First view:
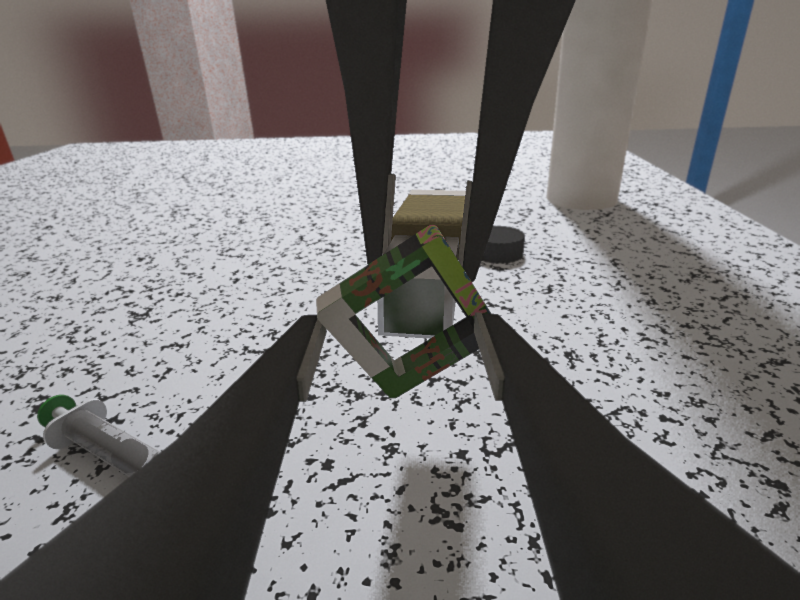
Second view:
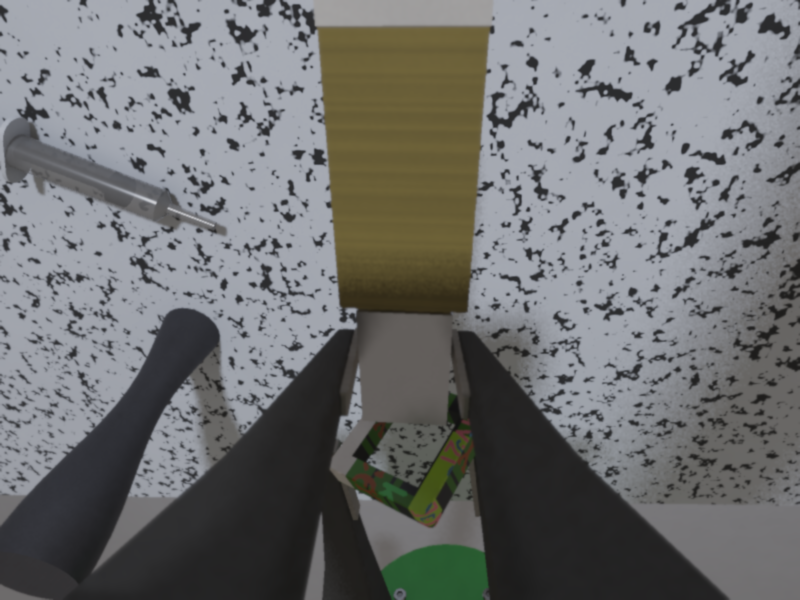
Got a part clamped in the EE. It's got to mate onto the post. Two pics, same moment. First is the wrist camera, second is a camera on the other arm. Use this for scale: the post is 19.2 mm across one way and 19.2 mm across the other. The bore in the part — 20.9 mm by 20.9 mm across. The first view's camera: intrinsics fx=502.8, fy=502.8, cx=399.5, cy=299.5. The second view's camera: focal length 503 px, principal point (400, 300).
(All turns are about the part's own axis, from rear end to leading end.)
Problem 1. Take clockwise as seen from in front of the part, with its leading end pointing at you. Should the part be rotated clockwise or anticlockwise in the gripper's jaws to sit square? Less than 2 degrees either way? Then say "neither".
Anticlockwise
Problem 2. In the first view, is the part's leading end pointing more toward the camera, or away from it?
Away
